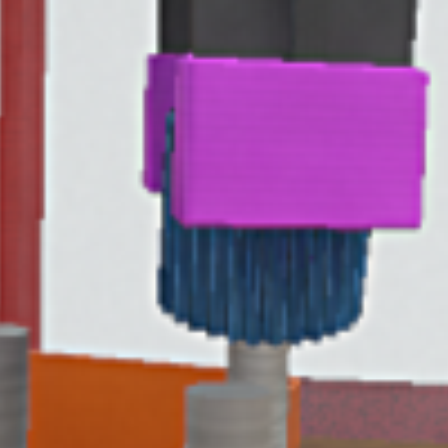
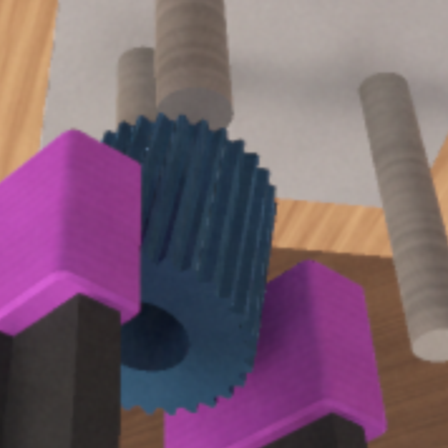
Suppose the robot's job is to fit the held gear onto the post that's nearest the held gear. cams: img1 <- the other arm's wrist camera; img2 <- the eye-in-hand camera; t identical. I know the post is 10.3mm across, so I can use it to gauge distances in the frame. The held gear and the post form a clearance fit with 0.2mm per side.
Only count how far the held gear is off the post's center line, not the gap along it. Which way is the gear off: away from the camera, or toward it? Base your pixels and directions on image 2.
away
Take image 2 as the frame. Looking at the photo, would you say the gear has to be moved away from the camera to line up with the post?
No
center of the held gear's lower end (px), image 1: (260, 302)
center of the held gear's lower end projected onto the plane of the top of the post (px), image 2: (176, 126)
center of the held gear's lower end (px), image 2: (178, 192)
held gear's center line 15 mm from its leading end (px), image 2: (154, 282)
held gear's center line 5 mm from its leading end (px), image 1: (263, 264)
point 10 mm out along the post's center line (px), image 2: (197, 175)
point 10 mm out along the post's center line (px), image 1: (231, 308)
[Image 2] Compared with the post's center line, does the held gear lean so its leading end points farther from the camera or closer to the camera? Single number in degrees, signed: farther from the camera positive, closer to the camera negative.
11
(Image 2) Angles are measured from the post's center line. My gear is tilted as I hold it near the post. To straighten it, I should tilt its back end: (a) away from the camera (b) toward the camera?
a
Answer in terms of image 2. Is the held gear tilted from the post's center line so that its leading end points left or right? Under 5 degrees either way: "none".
right
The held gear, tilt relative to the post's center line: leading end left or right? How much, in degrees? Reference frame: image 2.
11 degrees right
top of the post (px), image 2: (194, 114)
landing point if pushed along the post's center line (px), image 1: (257, 390)
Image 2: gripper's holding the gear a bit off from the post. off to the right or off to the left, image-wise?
to the left
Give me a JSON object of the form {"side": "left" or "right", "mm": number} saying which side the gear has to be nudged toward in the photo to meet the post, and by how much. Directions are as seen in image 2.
{"side": "right", "mm": 2.4}
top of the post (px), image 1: (229, 390)
